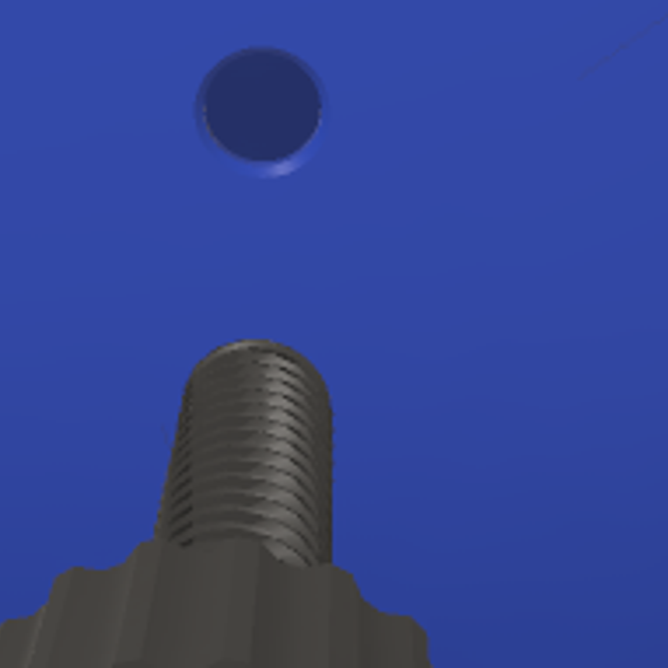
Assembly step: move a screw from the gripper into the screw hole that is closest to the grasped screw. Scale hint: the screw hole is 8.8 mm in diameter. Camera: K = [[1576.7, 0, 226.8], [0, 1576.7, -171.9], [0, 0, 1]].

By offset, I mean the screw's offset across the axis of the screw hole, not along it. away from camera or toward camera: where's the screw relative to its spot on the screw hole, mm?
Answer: away from camera, 3.7 mm

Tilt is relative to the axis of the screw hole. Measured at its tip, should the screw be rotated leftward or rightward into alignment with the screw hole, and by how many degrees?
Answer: Leftward, 1.8°

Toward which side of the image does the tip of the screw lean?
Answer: Right

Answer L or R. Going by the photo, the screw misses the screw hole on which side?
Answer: R
